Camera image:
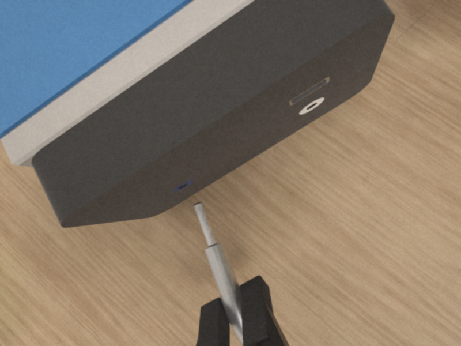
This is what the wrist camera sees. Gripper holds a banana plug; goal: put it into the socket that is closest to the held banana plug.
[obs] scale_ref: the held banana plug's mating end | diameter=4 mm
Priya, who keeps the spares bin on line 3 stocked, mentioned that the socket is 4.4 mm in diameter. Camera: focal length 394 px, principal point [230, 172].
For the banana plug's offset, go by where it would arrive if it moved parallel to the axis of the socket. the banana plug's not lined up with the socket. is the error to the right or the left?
to the right
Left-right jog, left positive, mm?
1.7 mm
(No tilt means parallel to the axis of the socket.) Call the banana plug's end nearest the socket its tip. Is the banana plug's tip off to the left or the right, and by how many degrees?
The right, 8°
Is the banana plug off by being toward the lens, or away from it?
Away from the lens, 8.9 mm.
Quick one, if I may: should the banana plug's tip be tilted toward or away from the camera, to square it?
Away
